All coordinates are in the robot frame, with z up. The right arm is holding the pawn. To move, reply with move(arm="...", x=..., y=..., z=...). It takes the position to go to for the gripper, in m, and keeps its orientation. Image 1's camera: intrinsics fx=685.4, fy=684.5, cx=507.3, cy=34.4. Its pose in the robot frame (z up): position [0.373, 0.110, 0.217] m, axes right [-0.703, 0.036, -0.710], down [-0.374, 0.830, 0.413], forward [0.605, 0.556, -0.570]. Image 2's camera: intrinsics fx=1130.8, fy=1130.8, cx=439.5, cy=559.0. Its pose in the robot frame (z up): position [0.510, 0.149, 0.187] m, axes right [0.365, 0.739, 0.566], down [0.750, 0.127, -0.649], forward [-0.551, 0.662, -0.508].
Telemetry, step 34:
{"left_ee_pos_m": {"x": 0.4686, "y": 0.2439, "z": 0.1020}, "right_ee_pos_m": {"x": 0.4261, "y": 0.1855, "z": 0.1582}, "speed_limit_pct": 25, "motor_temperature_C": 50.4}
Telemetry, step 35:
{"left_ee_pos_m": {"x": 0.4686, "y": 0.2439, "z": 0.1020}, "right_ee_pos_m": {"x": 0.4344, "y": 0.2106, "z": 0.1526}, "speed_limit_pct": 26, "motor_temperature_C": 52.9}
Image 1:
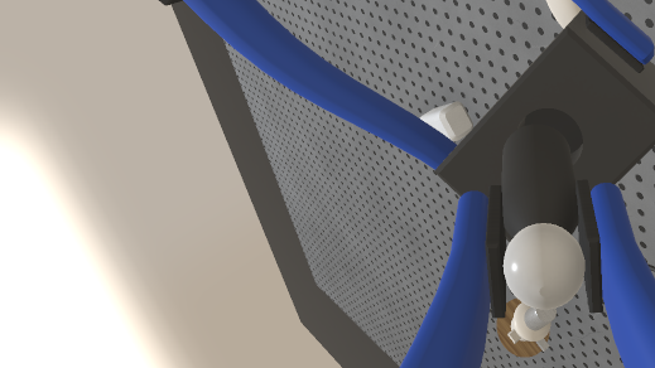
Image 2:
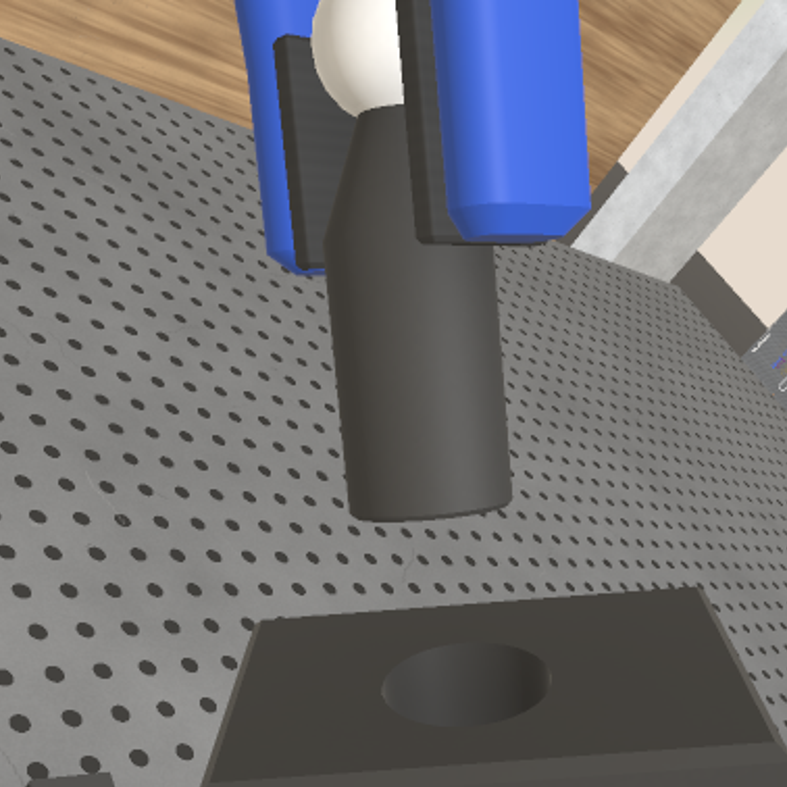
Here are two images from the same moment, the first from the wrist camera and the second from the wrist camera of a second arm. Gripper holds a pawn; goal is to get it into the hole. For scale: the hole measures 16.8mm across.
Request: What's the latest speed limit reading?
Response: 26%
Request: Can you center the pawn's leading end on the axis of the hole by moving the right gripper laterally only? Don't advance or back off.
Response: move(arm="right", x=0.4335, y=0.2129, z=0.1533)
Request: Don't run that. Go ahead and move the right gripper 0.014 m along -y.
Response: move(arm="right", x=0.4344, y=0.1966, z=0.1526)
